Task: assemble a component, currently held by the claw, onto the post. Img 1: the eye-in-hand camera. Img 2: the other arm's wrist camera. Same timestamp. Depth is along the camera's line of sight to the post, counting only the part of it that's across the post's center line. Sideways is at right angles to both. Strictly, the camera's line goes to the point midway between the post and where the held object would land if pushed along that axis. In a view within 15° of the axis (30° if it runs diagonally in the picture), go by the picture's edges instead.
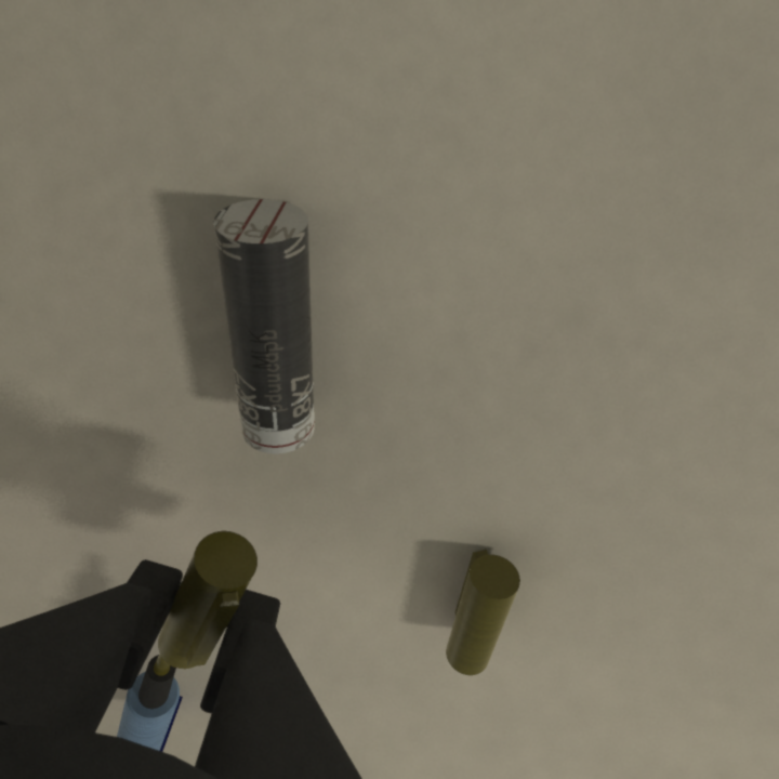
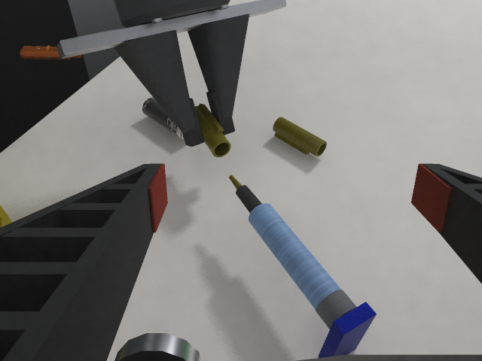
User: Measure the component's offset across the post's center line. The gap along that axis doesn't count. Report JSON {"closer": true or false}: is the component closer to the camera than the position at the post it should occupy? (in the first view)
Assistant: {"closer": true}
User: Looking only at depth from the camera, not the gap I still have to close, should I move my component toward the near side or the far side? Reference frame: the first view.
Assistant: Toward the far side.
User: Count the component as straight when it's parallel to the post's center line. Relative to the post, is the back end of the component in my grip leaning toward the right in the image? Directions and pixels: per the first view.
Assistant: Yes
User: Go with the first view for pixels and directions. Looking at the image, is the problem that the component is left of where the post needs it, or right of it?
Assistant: It's right of it.
